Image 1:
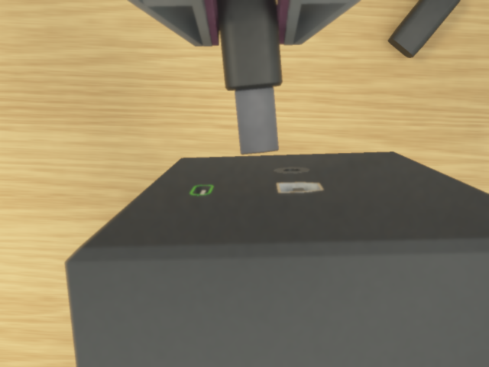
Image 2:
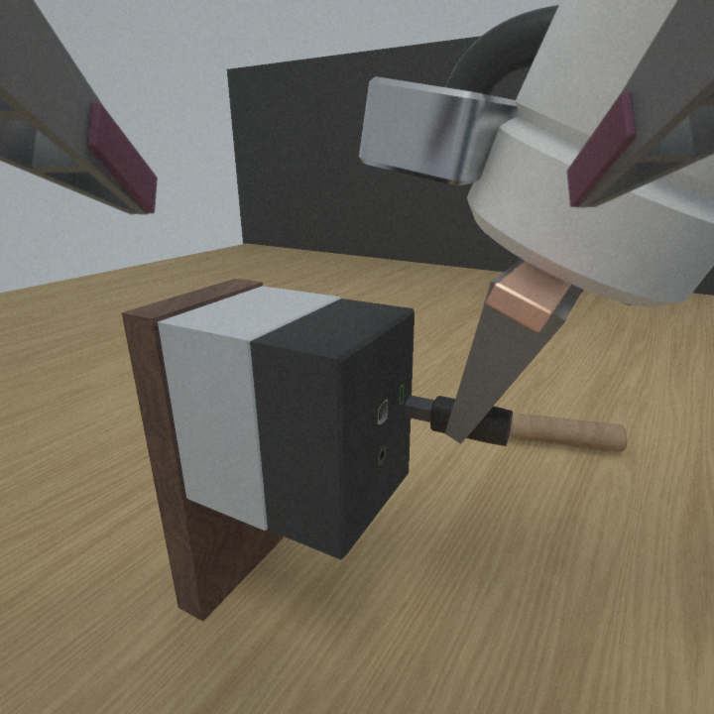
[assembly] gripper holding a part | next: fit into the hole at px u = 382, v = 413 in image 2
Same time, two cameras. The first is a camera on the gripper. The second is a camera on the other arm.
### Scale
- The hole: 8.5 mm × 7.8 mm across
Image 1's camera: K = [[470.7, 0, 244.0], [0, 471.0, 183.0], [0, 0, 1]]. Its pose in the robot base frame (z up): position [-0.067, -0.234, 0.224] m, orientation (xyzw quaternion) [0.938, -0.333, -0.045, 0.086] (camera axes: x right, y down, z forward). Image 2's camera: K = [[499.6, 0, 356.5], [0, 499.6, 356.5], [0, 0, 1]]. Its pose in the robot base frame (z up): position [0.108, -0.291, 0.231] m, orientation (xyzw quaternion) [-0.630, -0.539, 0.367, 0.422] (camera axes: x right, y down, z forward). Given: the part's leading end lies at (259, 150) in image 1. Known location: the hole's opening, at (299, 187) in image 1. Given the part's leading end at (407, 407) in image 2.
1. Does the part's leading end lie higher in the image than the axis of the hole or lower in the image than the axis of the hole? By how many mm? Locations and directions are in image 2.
Higher, 4.8 mm
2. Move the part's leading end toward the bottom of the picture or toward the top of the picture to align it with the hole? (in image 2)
Down
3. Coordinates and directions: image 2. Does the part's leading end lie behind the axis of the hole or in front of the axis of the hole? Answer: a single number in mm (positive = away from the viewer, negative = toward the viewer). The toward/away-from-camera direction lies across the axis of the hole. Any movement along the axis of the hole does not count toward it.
6.2
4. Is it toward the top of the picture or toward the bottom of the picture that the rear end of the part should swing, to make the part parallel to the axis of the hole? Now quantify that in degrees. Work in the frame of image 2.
Down, 1 deg
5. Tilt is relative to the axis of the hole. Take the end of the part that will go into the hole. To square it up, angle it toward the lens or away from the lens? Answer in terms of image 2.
Away from the lens
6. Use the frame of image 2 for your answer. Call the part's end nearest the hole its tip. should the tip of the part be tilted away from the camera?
yes
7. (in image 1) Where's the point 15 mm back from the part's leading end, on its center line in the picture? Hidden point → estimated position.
(252, 72)
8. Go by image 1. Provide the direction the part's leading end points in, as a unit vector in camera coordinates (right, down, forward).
[0.09, 0.98, 0.18]
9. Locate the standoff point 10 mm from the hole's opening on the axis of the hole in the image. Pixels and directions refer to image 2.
(404, 418)
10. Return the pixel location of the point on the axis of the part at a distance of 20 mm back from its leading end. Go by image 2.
(453, 416)
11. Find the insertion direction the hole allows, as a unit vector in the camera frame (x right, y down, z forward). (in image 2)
[-0.88, -0.17, 0.45]
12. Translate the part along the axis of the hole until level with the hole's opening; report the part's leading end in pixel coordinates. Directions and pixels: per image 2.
(390, 403)
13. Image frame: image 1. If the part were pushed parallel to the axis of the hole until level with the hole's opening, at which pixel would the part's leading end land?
(260, 189)
